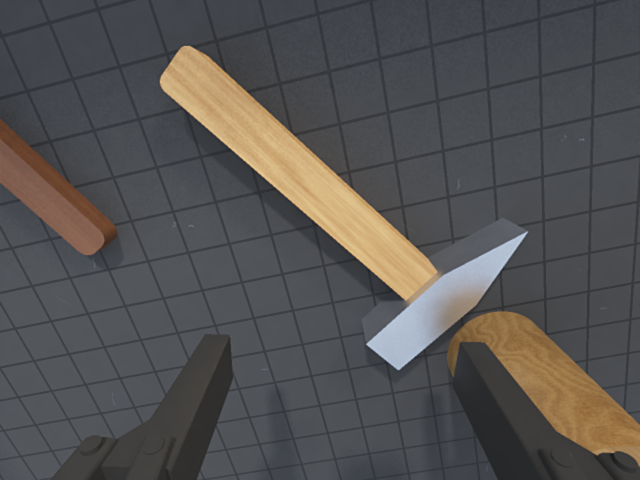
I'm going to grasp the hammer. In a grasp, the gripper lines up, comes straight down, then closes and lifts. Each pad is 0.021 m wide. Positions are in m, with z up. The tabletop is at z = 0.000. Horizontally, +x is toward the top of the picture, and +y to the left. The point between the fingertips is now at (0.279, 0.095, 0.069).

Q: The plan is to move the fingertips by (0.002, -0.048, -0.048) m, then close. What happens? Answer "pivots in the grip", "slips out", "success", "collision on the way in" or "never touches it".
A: success
